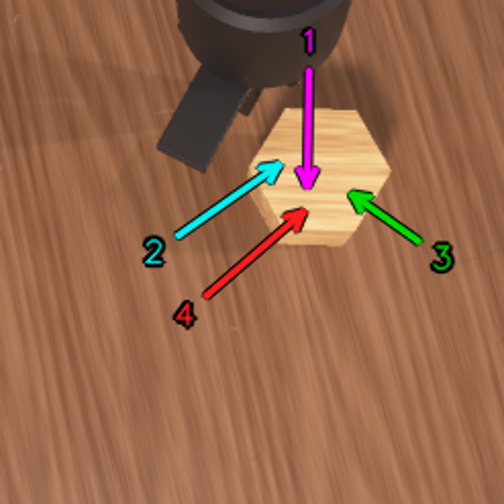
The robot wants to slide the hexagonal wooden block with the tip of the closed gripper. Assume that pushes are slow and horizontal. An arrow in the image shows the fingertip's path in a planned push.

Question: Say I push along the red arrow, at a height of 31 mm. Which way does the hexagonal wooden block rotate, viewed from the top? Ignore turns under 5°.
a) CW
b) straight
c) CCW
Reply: c
